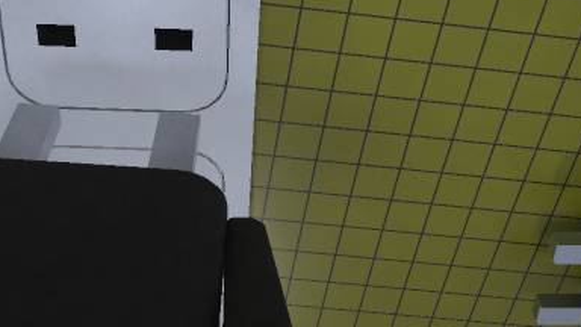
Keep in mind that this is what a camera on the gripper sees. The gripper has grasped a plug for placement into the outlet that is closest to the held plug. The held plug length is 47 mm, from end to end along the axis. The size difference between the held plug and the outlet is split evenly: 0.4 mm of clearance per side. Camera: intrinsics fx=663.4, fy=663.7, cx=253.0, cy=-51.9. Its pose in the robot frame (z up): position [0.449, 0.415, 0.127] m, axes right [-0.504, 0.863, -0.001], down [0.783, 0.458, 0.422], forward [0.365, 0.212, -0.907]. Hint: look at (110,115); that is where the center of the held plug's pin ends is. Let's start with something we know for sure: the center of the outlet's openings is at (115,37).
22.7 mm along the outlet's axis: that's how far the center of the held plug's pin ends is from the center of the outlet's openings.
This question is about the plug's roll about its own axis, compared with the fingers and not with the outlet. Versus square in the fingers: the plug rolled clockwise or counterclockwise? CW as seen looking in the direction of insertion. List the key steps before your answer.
Across its tip, its midline runs from (21,109) to (200,121)
Square in the fingers, that would run from (21,112) to (200,118)
So it's rolled about 2° clockwise
=> clockwise

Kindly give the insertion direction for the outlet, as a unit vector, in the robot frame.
[0.00, 0.00, -1.00]

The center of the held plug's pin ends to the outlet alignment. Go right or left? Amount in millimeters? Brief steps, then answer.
Tip at (110,115), outlet at (115,37)
Gap along the axis ≈ 22.7 mm
Pushed straight in, it lands at (134,36)
Its miss has a component of 18.3 px right
Scale that way ≈ 5.38 px/mm
Offset = 18.3 / 5.38 = 3.4 mm
=> left, 3.4 mm

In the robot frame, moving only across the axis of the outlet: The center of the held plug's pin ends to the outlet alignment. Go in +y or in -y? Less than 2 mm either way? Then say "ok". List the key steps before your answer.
Move right ≈ -3.4 mm, along [-0.18, 0.98, 0.00]
Move away from the camera ≈ 1.4 mm, along [0.98, 0.18, 0.00]
y: -3.4 × 0.98 + 1.4 × 0.18 = -3.1 mm
=> -y

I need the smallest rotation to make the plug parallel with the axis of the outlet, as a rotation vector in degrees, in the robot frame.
[1, -7, 0]

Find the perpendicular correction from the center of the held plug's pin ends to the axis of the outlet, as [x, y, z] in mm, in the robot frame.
[2.0, -3.1, 0.0]

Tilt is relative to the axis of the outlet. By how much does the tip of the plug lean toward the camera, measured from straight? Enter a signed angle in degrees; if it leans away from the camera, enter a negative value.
7°

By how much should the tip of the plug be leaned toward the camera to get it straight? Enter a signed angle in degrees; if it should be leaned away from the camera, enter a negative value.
-7°

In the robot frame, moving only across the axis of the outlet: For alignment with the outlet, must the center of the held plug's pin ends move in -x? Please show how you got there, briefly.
Move right ≈ -3.4 mm, along [-0.18, 0.98, 0.00]
Move away from the camera ≈ 1.4 mm, along [0.98, 0.18, 0.00]
x: -3.4 × -0.18 + 1.4 × 0.98 = 2.0 mm
=> no

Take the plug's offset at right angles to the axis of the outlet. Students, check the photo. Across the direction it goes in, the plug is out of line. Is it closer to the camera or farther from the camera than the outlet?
Closer

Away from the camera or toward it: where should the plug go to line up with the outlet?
Away from it

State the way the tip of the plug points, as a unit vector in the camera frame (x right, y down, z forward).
[0.04, -0.53, 0.85]

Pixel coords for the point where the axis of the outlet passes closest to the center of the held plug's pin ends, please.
(87,116)
